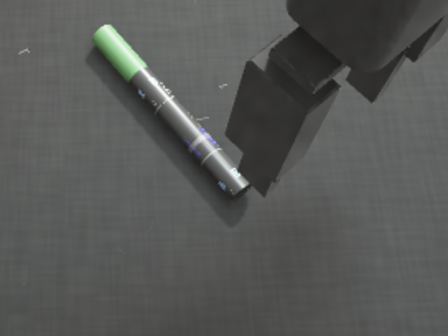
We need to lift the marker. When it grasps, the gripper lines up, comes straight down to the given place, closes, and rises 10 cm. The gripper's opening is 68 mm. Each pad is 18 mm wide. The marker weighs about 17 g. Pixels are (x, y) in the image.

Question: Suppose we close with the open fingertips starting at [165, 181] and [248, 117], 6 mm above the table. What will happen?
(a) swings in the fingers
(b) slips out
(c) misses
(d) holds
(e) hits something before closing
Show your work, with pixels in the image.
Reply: Way in: clear.
The fingers overlap it by 10 mm from their tips.
Width at the pads: 15 mm
Once gripped, the pads press on it head-on.
Weight: about 17 g
Center of mass: [168, 108], 36 mm horizontally from the middle of where it's gripped
The pads can hold that.
Answer: d
